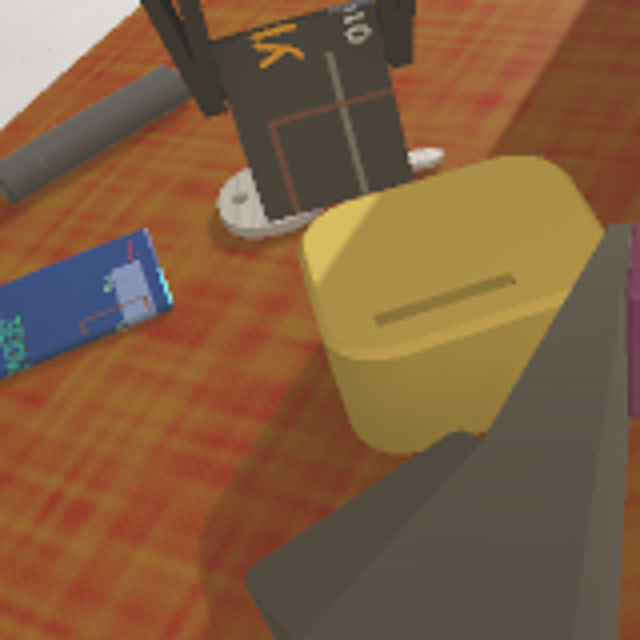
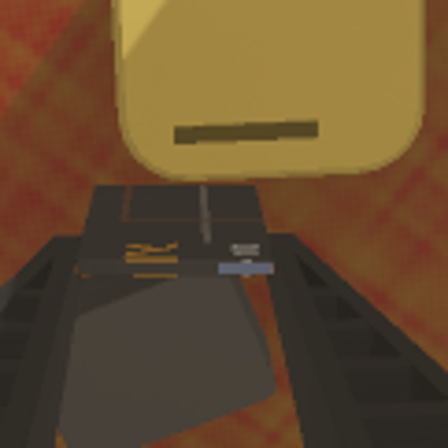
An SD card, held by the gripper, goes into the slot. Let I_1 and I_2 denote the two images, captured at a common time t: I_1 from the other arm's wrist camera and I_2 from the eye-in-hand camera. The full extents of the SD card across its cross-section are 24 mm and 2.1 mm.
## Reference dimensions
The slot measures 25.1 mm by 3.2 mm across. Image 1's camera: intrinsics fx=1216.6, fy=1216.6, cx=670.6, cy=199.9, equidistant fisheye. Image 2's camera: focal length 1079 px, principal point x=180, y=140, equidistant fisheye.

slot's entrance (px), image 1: x=444, y=299
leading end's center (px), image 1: x=340, y=199
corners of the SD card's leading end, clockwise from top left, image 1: x=266, y=216, x=412, y=174, x=415, y=182, x=267, y=224
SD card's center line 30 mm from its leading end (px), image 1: x=294, y=32
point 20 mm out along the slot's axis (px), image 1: x=423, y=207
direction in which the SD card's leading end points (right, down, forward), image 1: [0.07, 0.79, 0.61]
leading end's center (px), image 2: x=175, y=191
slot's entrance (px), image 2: x=246, y=132
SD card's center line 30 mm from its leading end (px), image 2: x=174, y=261
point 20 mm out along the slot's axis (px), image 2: x=255, y=161
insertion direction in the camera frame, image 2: [-0.01, -0.24, 0.97]
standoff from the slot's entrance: 27.7 mm
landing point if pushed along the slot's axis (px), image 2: x=173, y=146
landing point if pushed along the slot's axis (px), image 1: x=376, y=328
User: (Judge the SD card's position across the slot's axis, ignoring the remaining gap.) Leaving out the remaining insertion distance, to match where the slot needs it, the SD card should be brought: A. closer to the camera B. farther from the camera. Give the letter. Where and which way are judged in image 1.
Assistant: B
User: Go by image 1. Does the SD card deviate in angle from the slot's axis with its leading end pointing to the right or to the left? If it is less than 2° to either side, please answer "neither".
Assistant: neither
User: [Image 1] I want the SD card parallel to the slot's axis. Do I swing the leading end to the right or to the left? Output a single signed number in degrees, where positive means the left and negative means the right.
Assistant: 0.7
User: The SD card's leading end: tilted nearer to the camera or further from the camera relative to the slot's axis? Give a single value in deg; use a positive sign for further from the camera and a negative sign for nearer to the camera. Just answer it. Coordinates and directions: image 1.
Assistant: 0.1
